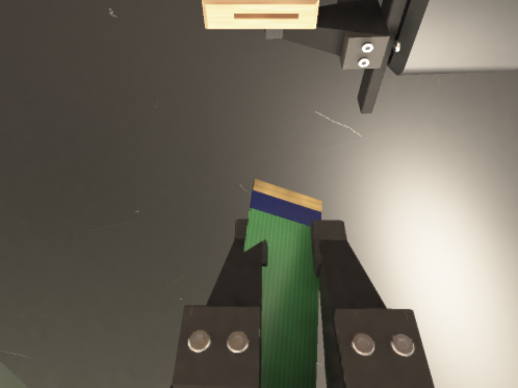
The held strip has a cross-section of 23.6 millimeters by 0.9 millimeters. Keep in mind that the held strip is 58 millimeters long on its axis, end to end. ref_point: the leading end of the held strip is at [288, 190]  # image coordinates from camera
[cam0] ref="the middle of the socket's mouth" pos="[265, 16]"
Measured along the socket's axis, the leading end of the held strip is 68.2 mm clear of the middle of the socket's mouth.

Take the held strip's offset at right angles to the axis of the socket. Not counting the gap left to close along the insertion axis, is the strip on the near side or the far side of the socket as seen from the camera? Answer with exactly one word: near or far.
far
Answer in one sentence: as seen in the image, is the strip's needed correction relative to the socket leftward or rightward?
Its needed correction is leftward.
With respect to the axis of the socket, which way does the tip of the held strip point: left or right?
right
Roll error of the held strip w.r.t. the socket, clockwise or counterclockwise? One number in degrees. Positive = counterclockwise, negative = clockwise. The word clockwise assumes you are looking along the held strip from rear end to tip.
-24
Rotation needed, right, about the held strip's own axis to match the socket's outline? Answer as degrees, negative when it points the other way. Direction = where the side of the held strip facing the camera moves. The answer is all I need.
-24
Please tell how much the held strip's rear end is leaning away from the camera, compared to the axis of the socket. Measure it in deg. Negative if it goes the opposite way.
0
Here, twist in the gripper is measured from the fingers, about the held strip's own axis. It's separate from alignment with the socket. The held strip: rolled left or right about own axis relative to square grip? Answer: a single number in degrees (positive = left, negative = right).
-24
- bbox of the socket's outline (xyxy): [233, 14, 298, 18]
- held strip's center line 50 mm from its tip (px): [273, 368]
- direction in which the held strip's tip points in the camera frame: [0.12, -0.79, 0.60]
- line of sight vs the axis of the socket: 36 degrees
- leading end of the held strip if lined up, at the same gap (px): [265, 162]
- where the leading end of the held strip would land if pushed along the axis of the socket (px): [283, 47]
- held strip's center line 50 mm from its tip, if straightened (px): [294, 370]
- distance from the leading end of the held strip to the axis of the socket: 17 mm
